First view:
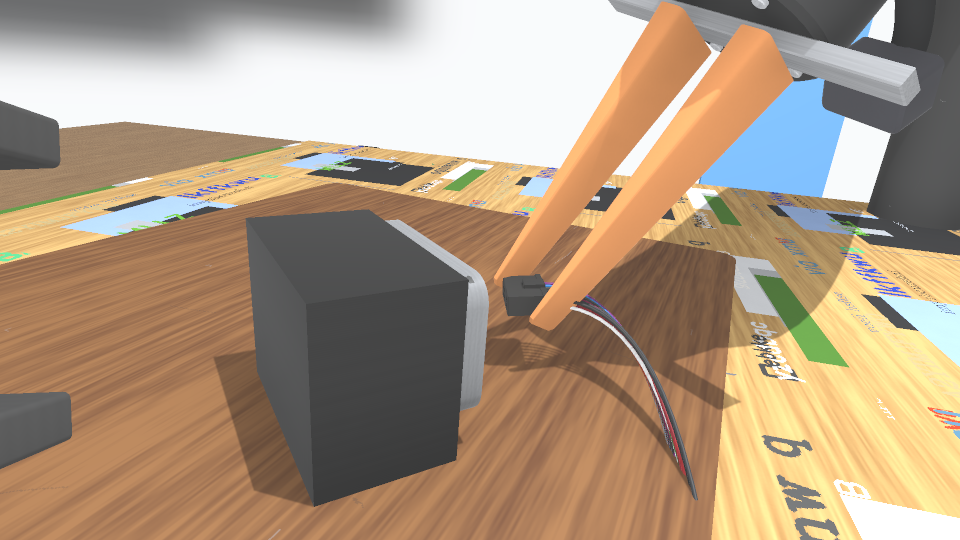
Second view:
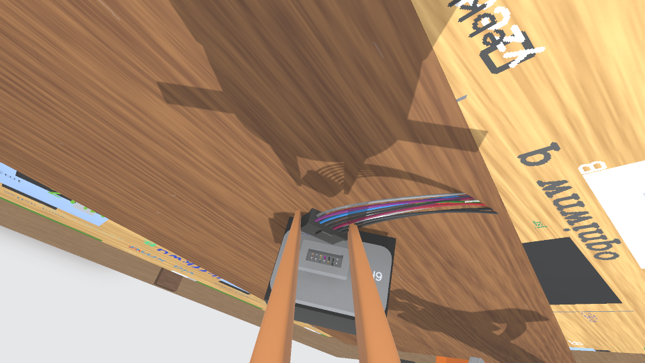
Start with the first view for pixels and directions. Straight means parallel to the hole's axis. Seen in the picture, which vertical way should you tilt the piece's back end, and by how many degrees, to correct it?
Up, 8°
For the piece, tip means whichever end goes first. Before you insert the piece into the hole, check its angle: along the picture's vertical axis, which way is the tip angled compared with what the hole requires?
Up
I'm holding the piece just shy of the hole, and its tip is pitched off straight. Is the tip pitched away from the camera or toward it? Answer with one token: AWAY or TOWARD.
AWAY
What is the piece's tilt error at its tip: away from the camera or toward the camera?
The tip is off by 27° away from the camera.
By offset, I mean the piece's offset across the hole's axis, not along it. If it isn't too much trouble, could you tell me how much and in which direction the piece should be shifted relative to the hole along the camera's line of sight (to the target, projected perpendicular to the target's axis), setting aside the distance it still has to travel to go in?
5.1 mm toward the camera
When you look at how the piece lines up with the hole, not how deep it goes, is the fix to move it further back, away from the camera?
No
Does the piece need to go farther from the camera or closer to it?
Closer to the camera, by 5.1 mm.
